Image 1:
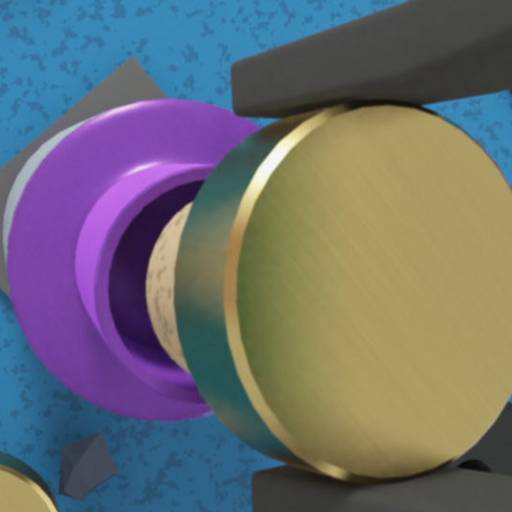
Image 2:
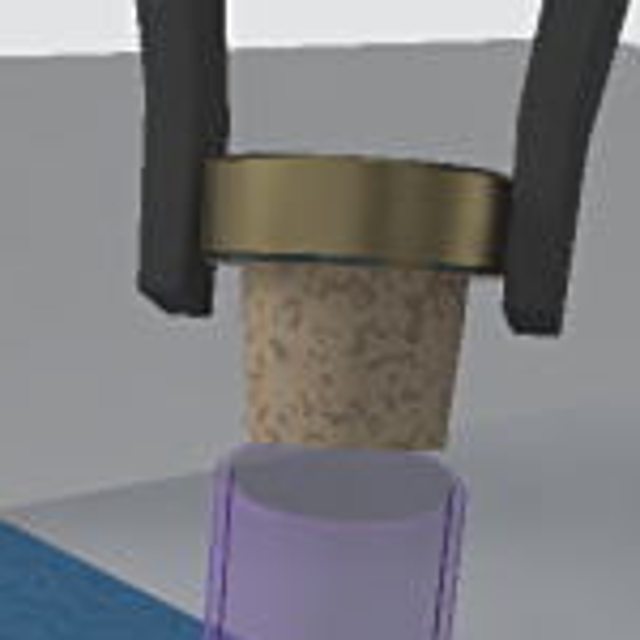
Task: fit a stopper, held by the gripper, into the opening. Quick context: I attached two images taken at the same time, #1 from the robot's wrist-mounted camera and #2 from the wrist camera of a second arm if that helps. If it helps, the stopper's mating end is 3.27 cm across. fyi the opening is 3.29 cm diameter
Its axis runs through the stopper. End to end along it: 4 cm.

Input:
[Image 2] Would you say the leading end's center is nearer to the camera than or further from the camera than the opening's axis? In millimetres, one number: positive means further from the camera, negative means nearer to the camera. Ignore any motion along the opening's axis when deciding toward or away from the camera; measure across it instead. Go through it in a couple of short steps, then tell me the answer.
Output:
Image 2: leading end at [345, 444], opening at [341, 478]
Image 1: leading end at [235, 288], opening at [216, 286]
Let g be the gap along the axis, d the offset away from image 2's camera, and s the offset to the right in image 2
s ≈ 0.2 mm
In image 2 it looks 5.0 mm out along the axis: 0.93 g + 0.36 d = 5.0
In image 1 it looks -1.2 mm across the axis (down is positive): -0.67 d + 0.74 s = -1.2
Solving: g = 4.6 mm, d = 2.0 mm
=> 2.0
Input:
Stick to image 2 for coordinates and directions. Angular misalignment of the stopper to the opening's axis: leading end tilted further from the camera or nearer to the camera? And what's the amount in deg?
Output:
Nearer, 18°
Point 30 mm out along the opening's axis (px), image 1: [262, 312]
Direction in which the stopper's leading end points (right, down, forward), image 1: [-0.51, 0.03, 0.86]
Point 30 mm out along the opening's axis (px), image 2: [359, 279]
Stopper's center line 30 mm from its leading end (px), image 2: [357, 237]
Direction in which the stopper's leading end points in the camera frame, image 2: [-0.06, 1.00, 0.04]
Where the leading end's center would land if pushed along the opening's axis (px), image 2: [343, 473]
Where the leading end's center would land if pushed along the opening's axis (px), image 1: [229, 284]
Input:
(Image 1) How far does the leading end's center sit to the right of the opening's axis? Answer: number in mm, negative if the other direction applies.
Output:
2.0
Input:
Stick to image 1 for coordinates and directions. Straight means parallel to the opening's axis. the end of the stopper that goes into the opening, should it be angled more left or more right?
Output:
right
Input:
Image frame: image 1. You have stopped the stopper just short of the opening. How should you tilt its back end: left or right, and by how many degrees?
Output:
Left, 17°
